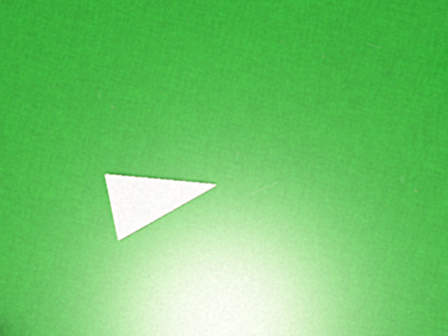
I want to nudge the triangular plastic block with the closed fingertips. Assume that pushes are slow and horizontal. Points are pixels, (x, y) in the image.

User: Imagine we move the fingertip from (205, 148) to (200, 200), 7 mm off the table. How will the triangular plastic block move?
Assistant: It slides, and turns clockwise by about 15° (seen from above).
